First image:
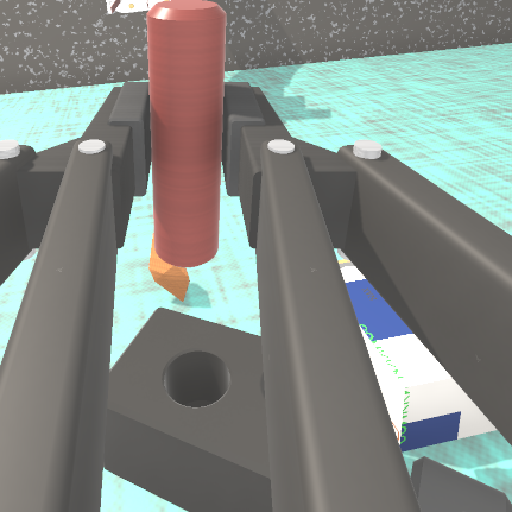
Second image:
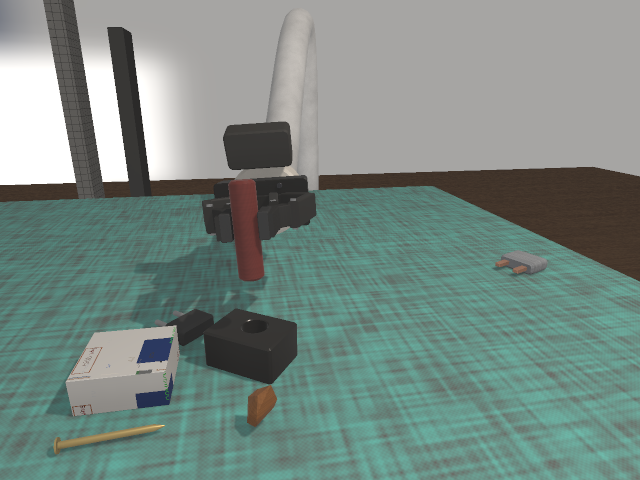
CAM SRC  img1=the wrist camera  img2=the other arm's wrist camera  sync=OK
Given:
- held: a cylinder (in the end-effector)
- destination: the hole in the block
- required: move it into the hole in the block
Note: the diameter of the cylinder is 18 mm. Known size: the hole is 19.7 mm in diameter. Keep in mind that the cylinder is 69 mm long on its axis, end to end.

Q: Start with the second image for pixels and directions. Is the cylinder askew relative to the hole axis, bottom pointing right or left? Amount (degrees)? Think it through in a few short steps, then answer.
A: Bottom at (252, 278)
50 mm back along its center line: (244, 207)
If it were straight, that would be at (248, 209)
The difference has a component of 4.0 px left
At about 1.52 px/mm, that's 4.0 / 1.52 = 2.6 mm
Its back end leans asin(2.6 / 50) = 3° that way, so its bottom points right
Final answer: 3° right
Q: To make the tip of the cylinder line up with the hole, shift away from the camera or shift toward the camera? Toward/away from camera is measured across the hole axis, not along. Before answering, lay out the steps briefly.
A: The second image: bottom at (252, 278), hole at (254, 325)
The first image: bottom at (186, 250), hole at (196, 375)
Let g be the gap along the axis, d the offset away from the second image's camera, and s the offset to the right in the second image
s ≈ -0.3 mm
In the second image it looks 32.7 mm out along the axis: 0.87 g + 0.5 d = 32.7
In the first image it looks 30.6 mm out along the axis: 0.68 g - 0.73 d - 0.07 s = 30.6
Solving: g = 40.2 mm, d = -4.5 mm
Final answer: Away
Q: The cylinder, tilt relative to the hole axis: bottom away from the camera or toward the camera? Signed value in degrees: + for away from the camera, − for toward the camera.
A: -6
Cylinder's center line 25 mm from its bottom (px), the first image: (186, 173)
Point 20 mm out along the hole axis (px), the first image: (192, 320)
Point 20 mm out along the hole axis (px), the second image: (253, 301)
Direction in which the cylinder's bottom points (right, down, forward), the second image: [0.07, 0.97, 0.22]
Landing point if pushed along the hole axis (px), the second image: (254, 328)
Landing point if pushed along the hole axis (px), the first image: (195, 363)
